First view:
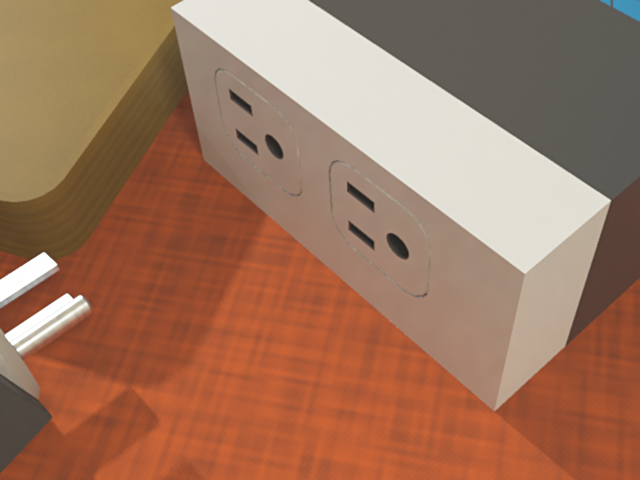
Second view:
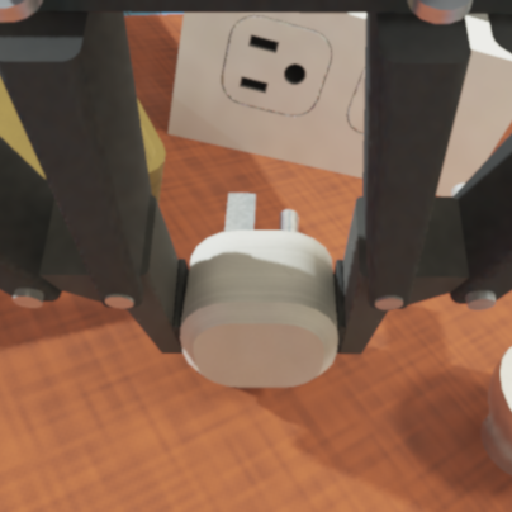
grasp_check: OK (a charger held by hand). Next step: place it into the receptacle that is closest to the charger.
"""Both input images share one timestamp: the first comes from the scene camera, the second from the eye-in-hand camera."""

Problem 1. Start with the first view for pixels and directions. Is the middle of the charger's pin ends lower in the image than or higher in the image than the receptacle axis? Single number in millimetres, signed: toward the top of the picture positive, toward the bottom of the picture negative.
-6.9
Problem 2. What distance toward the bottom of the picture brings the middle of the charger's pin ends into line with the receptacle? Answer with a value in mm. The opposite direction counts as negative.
-6.9
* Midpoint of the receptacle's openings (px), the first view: [257, 133]
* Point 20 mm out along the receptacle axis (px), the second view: [274, 106]
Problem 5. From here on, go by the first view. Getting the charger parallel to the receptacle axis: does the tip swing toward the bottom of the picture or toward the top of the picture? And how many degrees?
0°
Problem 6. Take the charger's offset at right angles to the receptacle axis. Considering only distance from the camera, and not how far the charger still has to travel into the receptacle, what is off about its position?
It is too far from the camera
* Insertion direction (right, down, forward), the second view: [0.01, -0.76, 0.65]
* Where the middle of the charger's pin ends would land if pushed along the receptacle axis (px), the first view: [263, 165]
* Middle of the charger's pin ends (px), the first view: [75, 291]
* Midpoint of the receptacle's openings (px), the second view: [275, 69]
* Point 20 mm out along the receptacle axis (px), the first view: [188, 178]
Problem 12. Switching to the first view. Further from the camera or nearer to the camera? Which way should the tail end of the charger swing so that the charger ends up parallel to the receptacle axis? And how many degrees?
0°
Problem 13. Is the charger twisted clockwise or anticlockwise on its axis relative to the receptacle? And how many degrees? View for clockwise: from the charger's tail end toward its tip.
Anticlockwise, 15°
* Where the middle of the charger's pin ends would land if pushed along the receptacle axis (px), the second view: [268, 101]
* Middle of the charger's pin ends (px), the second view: [264, 215]
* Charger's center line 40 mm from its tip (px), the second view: [259, 347]
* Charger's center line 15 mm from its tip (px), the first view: [14, 331]
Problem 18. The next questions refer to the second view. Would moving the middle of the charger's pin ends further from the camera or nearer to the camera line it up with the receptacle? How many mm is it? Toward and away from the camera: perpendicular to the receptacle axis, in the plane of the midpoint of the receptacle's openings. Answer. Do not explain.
Nearer, 10.1 mm
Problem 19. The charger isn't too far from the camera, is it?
Yes, it is.
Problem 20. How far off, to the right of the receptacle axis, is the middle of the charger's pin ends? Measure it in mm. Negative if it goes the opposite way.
-1.7
